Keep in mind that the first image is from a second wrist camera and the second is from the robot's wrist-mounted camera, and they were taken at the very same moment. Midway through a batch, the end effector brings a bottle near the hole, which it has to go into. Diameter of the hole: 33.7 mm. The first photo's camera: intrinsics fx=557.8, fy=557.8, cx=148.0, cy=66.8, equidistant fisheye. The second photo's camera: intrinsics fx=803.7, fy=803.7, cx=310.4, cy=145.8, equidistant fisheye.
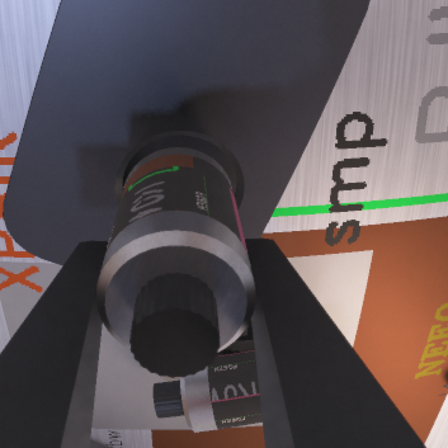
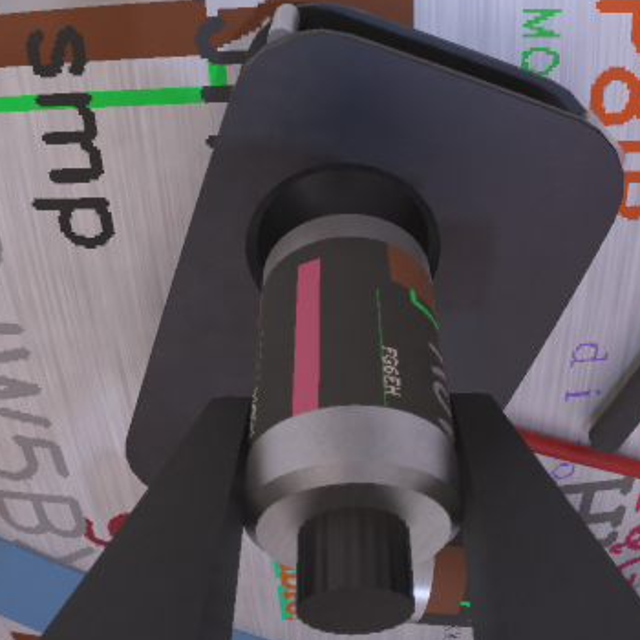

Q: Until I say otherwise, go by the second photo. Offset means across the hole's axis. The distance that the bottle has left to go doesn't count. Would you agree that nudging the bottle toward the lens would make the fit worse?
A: No
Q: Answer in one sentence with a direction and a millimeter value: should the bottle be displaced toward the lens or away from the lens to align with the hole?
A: It should be displaced 1 mm toward the lens.
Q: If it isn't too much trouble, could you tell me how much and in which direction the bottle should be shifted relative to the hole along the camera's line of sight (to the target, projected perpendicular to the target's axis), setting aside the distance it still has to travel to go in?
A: 1 mm toward the camera
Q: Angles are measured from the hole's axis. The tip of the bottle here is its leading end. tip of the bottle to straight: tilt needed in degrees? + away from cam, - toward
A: +8°
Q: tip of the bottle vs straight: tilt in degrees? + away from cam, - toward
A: -8°
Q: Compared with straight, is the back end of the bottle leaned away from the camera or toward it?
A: Away from the camera
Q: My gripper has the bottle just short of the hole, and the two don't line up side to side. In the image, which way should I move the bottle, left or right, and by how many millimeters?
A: Left, 1 mm
